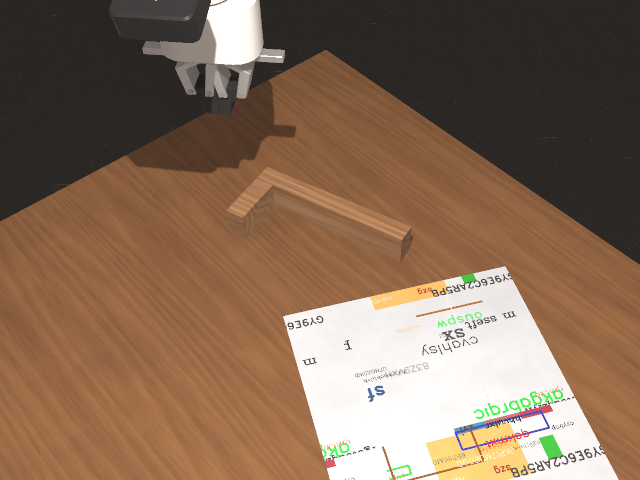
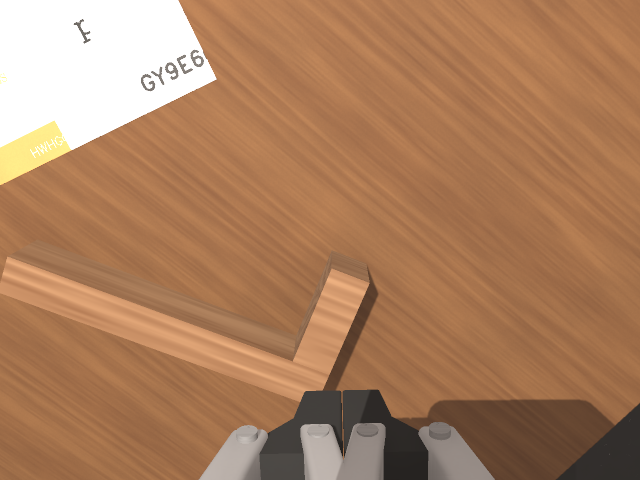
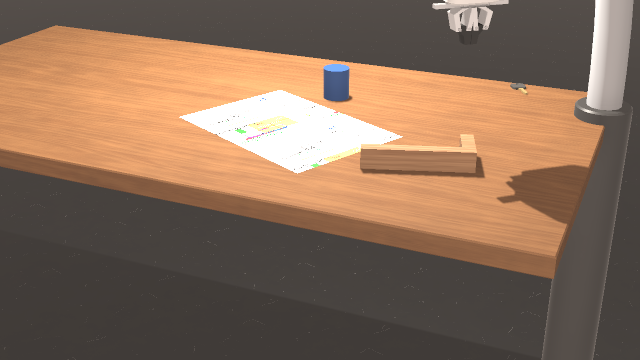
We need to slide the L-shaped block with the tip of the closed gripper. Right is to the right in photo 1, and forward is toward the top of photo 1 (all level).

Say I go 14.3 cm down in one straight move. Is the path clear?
No
